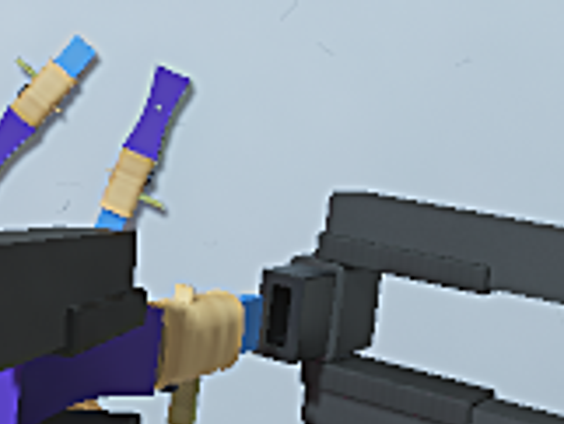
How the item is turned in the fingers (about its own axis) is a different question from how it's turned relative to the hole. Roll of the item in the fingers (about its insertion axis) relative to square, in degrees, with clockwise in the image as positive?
8°

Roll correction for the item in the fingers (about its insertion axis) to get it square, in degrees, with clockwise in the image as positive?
-8°
